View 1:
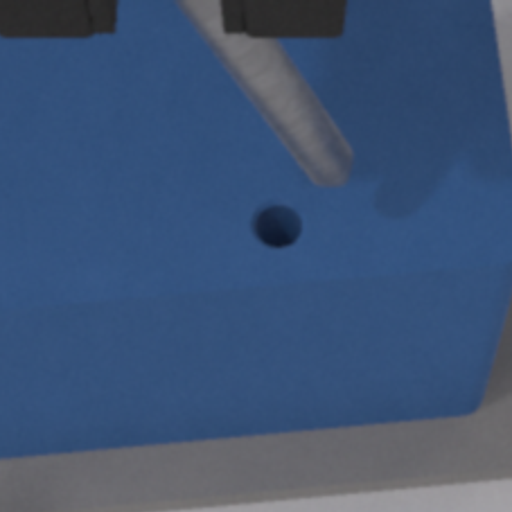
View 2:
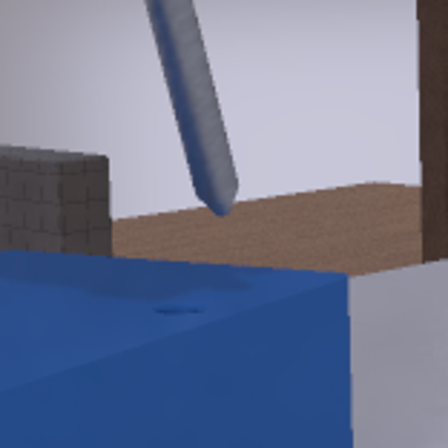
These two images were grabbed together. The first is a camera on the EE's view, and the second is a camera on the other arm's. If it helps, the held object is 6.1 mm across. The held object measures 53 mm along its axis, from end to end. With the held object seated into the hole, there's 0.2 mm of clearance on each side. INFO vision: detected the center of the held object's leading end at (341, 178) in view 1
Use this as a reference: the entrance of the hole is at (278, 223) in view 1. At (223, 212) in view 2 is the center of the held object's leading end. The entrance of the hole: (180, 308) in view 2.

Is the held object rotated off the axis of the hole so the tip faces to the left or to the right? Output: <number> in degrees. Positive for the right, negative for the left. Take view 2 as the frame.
11
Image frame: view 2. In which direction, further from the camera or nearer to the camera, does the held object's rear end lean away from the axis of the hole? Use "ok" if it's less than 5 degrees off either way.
Nearer
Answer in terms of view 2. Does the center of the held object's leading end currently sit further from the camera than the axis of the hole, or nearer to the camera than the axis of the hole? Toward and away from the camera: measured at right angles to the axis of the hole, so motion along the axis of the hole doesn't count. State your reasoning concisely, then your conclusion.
View 2: tip at (223, 212), hole at (180, 308)
View 1: tip at (341, 178), hole at (278, 223)
Let g be the gap along the axis, d the offset away from view 2's camera, and s the offset to the right in view 2
s ≈ 6.2 mm
In view 2 it looks 12.8 mm out along the axis: 0.98 g + 0.18 d = 12.8
In view 1 it looks 8.2 mm across the axis (right is positive): 0.83 d + 0.56 s = 8.2
Solving: g = 12.0 mm, d = 5.7 mm
So: Further
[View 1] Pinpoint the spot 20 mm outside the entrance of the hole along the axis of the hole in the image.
(270, 128)
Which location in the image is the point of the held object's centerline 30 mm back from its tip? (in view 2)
(171, 9)
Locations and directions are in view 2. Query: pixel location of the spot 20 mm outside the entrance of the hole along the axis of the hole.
(174, 159)
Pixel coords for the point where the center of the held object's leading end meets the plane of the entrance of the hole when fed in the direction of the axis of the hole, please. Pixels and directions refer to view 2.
(226, 299)
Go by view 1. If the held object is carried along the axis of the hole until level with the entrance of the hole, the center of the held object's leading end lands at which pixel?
(341, 231)
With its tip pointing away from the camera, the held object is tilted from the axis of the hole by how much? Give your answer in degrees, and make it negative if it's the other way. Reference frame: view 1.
2
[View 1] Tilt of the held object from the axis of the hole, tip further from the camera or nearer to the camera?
Further
